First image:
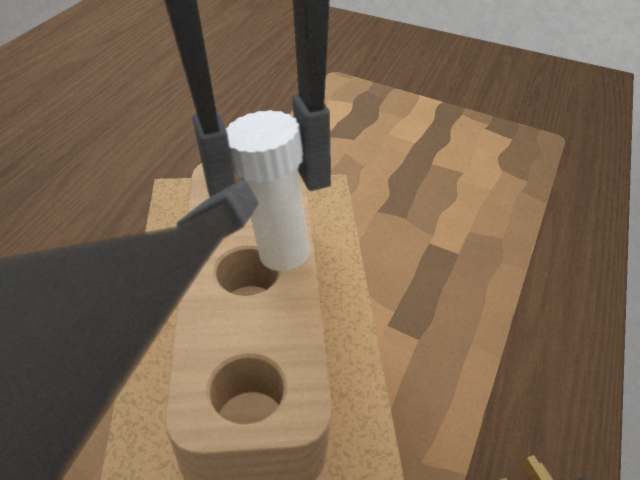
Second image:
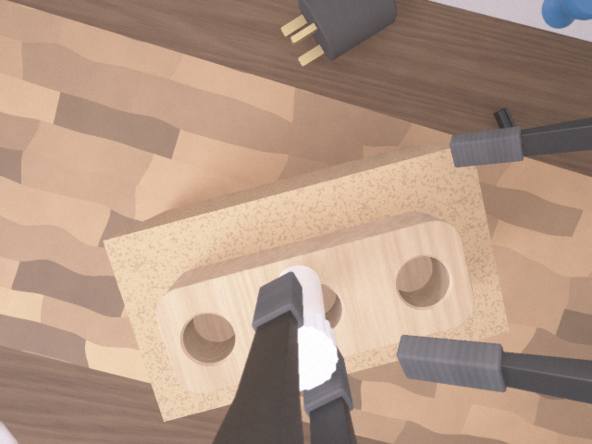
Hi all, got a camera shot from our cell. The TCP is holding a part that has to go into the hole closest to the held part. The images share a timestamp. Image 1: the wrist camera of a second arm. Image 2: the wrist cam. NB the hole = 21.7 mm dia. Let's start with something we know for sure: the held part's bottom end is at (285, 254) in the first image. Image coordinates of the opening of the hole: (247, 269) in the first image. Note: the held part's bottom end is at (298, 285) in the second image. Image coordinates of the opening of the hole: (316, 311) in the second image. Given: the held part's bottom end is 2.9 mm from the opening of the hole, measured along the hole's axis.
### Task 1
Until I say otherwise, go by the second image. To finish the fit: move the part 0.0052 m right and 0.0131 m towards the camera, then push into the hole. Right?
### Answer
Not yet. That move goes the wrong way. Swing the part's back end 3° right and 8° towards the camera, pivoting on its tip. Shift the part 0.0052 m right and 0.0131 m away from the camera. Then guide it straight in.
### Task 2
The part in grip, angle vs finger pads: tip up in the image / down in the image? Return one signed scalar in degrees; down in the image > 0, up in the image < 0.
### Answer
-3
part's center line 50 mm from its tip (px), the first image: (261, 133)
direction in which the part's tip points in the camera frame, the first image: [0.10, 0.73, 0.68]
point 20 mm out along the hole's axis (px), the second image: (320, 329)
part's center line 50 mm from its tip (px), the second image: (300, 357)
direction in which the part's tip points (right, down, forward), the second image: [0.00, -0.29, 0.96]
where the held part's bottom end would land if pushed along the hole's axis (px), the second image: (298, 283)
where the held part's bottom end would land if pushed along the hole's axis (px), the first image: (285, 259)
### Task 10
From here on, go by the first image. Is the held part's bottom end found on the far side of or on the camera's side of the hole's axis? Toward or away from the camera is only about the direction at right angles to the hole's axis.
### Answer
far side
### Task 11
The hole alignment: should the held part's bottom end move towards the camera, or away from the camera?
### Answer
towards
